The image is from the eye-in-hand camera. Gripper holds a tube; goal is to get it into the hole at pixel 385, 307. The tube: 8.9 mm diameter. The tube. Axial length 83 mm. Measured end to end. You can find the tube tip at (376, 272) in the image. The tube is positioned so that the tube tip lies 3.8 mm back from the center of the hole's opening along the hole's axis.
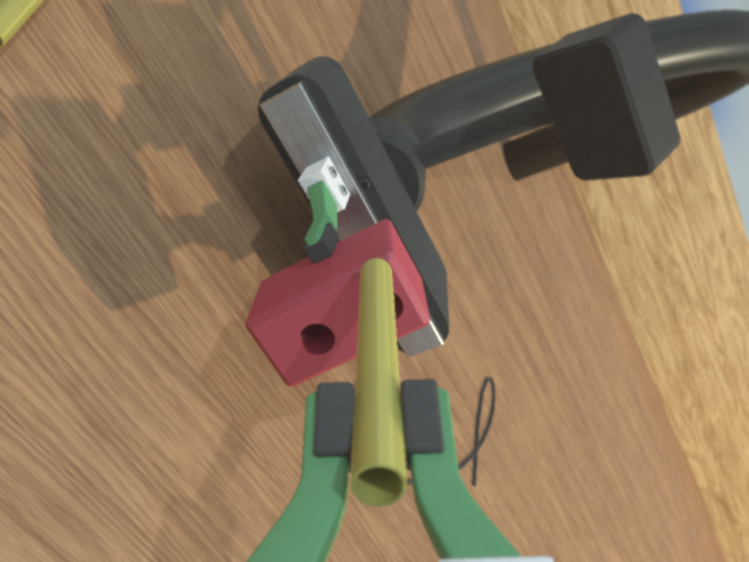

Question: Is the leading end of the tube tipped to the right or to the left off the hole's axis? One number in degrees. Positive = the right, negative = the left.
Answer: +1

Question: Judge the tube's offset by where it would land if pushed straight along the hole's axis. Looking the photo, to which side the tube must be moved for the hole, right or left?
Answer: Right

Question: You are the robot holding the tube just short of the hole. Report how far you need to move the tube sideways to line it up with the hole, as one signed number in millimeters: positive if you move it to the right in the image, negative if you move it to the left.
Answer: +2.0 mm
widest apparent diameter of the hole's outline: 37 px
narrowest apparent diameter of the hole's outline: 33 px
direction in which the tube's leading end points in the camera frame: [0.00, -0.42, 0.91]

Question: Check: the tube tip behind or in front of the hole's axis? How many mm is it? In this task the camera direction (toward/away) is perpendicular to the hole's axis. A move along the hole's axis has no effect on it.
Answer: in front, 13.2 mm

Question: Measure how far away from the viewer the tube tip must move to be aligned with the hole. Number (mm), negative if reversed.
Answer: +13.2
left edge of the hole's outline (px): (366, 308)
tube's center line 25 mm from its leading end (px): (376, 314)
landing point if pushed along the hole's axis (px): (376, 267)
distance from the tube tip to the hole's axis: 13.3 mm
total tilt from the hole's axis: 1 degree
